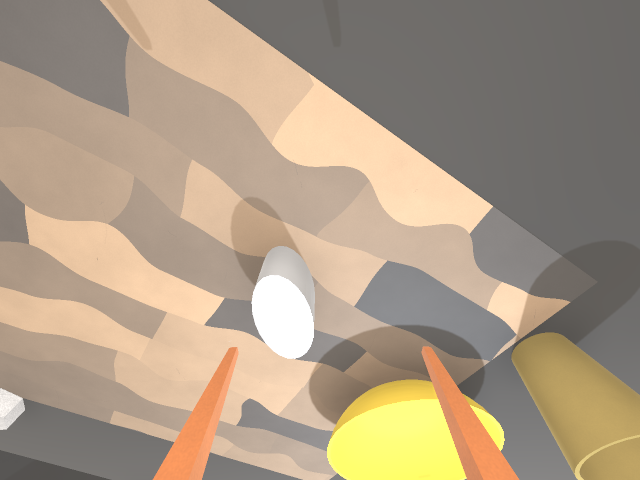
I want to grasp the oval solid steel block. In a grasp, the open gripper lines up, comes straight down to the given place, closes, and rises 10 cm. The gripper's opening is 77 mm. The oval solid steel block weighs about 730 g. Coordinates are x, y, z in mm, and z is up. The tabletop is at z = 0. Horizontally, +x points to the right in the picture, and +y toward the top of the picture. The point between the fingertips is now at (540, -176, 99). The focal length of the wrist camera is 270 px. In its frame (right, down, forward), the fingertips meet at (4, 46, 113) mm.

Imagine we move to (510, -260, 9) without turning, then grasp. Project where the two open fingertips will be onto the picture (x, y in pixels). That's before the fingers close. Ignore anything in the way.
(245, 331) and (335, 331)

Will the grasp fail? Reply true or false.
true
